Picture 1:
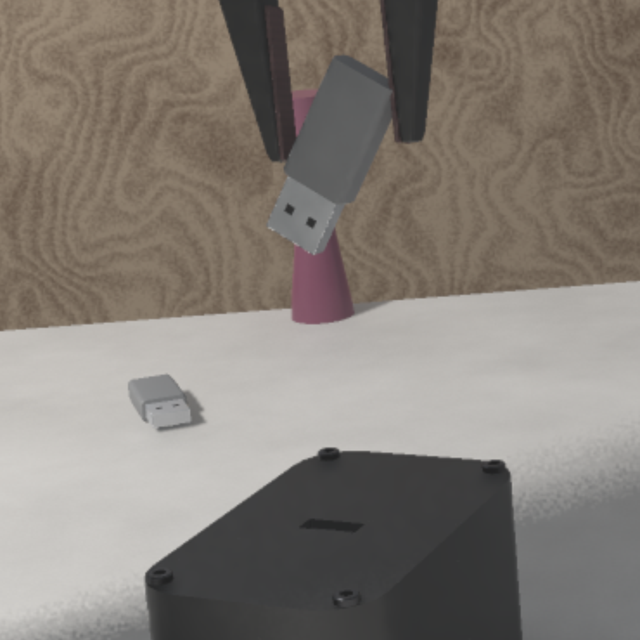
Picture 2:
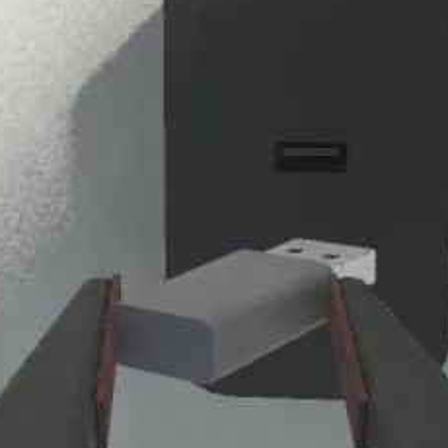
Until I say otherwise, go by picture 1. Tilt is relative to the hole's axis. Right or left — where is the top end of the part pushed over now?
It is pushed over to the right.

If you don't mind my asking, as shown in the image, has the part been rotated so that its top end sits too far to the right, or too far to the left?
Its top end sits 28° too far to the right.

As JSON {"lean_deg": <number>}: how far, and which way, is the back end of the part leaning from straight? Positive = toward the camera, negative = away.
{"lean_deg": 10}

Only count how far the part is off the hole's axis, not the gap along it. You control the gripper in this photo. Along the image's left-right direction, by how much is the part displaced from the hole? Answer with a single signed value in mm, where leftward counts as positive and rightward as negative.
+2 mm

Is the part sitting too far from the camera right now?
Yes
